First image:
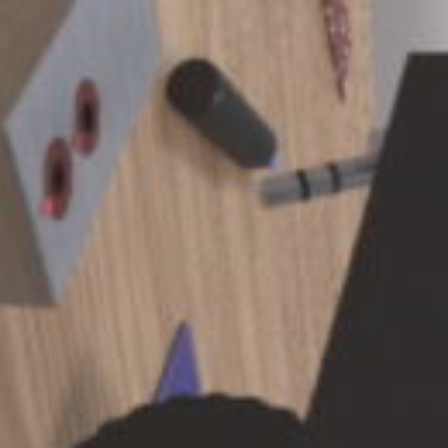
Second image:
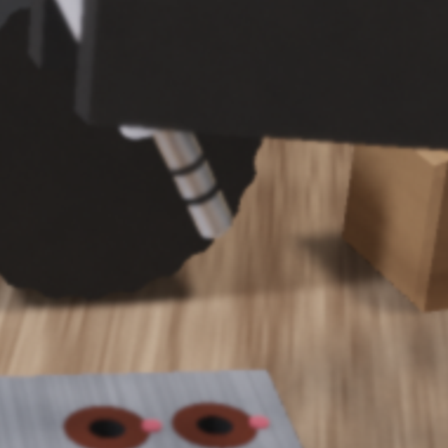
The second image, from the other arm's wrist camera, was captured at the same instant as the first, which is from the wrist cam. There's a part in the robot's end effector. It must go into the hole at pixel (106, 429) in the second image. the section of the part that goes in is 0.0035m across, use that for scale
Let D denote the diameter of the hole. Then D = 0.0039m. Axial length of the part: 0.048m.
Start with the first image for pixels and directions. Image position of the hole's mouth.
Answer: (87, 117)

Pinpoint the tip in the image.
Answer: (258, 195)

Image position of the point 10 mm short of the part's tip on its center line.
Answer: (347, 174)

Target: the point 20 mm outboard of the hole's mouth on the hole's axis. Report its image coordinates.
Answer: (257, 120)

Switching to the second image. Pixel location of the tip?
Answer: (219, 231)

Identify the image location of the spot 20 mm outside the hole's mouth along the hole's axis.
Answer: (119, 257)

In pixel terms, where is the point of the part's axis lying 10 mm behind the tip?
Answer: (179, 147)

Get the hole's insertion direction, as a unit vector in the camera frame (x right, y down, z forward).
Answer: [-0.06, 0.90, 0.43]

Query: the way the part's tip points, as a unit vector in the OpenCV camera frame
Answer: [0.42, 0.82, 0.38]

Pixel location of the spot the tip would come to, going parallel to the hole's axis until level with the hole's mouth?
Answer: (200, 414)

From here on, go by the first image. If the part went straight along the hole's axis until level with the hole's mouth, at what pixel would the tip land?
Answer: (64, 189)

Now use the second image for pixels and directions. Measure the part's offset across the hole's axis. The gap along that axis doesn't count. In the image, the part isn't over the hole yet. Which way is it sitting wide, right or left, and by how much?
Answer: Right, 9.6 mm

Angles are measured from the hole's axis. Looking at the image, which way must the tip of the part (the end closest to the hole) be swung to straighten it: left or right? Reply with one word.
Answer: left

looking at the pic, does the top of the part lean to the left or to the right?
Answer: left

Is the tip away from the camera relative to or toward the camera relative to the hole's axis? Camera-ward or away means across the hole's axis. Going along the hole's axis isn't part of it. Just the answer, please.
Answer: Away

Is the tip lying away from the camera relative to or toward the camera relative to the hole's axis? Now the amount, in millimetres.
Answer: Away, 4.5 mm
